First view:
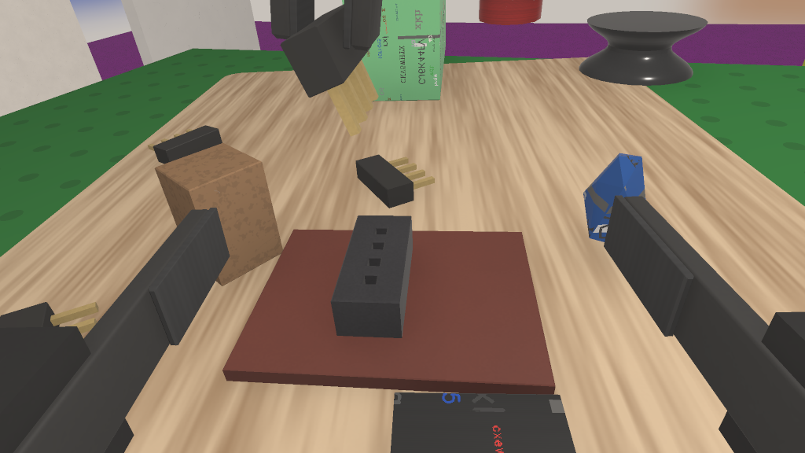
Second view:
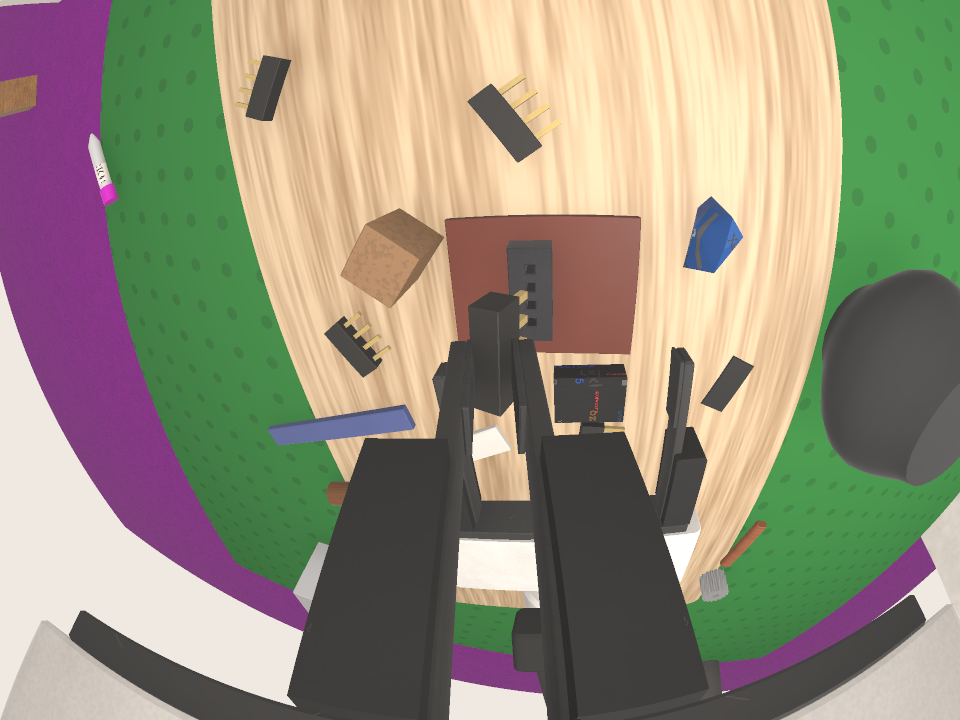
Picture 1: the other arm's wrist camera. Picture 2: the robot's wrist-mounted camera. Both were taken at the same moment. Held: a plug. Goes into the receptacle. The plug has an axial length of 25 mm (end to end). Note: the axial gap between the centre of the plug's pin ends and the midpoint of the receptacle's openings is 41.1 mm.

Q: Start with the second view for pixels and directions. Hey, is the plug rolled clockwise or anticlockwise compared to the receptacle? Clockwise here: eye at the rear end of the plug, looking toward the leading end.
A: clockwise
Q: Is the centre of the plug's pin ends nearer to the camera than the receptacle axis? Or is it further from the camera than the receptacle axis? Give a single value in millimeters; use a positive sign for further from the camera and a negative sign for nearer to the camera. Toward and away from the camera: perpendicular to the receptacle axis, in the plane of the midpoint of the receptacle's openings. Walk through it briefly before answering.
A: The second view: leading end at x=523, y=329, receptacle at x=530, y=296
The first view: leading end at x=365, y=114, receptacle at x=375, y=252
Let g be the gap along the axis, d the offset away from the second view's camera, and s the offset to the right in the second view
s ≈ -0.7 mm
In the second view it looks 10.7 mm out along the axis: 0.37 g + 0.93 d + 0.01 s = 10.7
In the first view it looks 35.8 mm out along the axis: 0.8 g - 0.56 d - 0.21 s = 35.8
Solving: g = 41.2 mm, d = -4.9 mm
=> -4.9
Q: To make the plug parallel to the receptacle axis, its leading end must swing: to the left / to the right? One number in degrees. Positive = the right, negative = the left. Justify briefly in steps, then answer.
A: Leading end at x=523, y=329
20 mm back along its center line: x=493, y=357
If it were straight, that would be at x=518, y=361
The difference has a component of 25.6 px to the left
At about 3.59 px/mm, that's 25.6 / 3.59 = 7.1 mm
Its rear end leans asin(7.1 / 20) = 21° that way, so its leading end points to the right
=> -21
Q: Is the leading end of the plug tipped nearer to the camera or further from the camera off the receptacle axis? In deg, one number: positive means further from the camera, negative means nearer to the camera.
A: -3
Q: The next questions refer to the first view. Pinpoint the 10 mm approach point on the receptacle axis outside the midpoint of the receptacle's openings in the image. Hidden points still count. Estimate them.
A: x=373, y=224
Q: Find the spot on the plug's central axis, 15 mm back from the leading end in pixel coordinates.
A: x=338, y=59
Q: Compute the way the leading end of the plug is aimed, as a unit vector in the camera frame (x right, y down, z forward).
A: [0.41, 0.78, 0.47]
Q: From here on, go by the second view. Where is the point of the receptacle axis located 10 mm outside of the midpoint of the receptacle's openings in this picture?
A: x=529, y=305
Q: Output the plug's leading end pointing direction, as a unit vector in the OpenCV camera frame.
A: [0.52, -0.46, 0.72]
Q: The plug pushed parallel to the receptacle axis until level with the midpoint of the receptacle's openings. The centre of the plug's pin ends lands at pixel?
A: x=530, y=286
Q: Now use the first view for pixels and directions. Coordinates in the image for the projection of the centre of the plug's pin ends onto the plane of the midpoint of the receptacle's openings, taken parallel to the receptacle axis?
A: x=378, y=243
